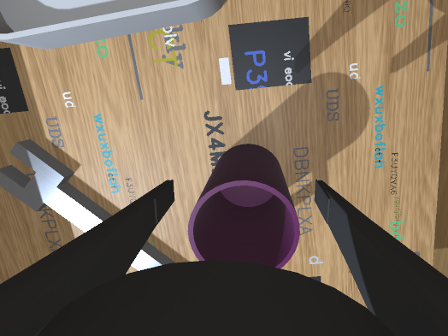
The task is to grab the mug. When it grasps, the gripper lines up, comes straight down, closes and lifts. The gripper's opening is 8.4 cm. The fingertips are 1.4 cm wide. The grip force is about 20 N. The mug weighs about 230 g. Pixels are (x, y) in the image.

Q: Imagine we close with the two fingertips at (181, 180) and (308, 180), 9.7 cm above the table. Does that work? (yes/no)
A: no
